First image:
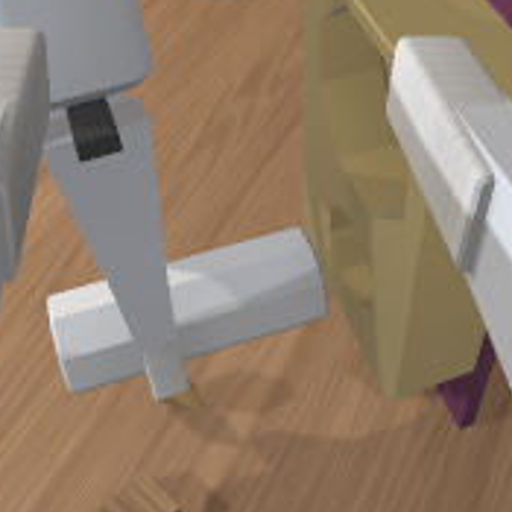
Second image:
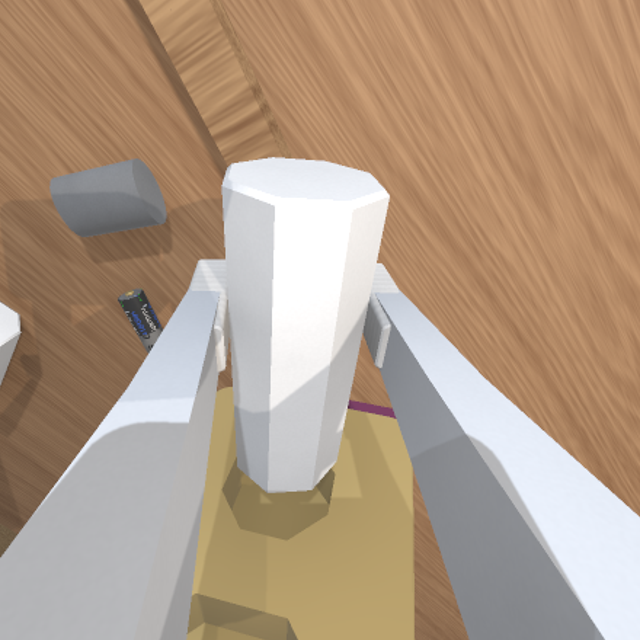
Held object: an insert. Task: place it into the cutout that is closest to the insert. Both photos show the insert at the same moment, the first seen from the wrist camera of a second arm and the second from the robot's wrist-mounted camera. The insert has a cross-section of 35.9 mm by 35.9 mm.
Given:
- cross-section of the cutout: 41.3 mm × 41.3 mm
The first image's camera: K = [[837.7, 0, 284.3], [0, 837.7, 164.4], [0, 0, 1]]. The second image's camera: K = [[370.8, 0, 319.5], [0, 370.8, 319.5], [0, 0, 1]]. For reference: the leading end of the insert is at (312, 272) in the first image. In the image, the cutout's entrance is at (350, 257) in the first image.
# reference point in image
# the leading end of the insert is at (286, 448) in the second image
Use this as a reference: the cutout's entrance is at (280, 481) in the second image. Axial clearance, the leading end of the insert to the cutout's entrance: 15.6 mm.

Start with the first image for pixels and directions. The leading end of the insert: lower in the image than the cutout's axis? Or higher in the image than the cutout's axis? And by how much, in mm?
lower, 1.3 mm
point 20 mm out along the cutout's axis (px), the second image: (280, 449)
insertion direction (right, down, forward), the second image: [-0.07, 0.82, 0.56]
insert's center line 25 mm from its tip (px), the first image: (252, 290)
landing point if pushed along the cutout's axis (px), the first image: (348, 261)
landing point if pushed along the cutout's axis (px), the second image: (286, 472)
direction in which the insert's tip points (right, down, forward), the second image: [-0.09, 0.82, 0.57]

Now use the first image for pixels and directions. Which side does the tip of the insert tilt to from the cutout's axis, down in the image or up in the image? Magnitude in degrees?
down, 1°

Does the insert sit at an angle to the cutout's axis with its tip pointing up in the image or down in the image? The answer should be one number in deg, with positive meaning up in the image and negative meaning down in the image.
-1

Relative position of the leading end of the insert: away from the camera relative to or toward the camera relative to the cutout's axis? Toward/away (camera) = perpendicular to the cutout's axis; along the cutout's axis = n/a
away
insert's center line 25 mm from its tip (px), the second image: (290, 402)
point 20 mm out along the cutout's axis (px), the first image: (303, 272)

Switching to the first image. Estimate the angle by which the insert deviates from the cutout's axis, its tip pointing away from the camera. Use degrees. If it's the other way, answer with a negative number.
-1

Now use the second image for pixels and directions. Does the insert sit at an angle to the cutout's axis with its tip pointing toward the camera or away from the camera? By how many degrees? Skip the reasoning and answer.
away, 1°

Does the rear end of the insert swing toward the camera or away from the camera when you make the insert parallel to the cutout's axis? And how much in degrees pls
away, 1°
